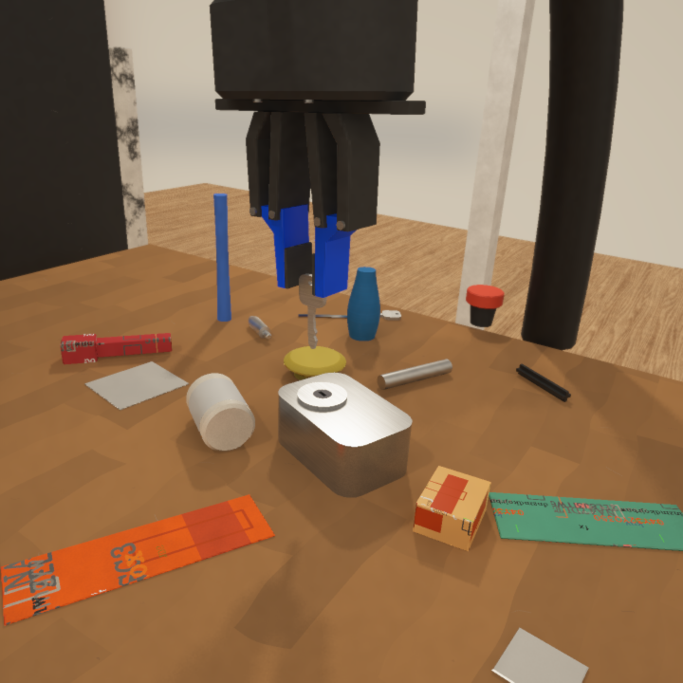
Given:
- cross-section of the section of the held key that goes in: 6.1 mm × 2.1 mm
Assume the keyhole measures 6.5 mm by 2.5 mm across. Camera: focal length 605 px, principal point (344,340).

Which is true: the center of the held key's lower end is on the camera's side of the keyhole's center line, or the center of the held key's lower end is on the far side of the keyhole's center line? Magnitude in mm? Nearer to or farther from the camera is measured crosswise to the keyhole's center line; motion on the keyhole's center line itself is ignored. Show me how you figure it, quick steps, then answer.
Tip at (313,348), keyhole at (322,393)
Gap along the axis ≈ 33.4 mm
Pushed straight in, it lands at (311,397)
Its miss has a component of 3.8 px towards the camera
Scale that way ≈ 0.79 px/mm
Offset = 3.8 / 0.79 = 4.8 mm
Answer: 4.8 mm to the camera's side
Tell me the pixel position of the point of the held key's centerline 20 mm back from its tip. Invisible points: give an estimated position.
(312,316)
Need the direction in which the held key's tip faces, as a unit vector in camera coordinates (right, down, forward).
[-0.01, 0.93, 0.37]
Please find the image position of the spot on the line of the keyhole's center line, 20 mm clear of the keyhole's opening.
(323,365)
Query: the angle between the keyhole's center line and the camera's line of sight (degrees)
61
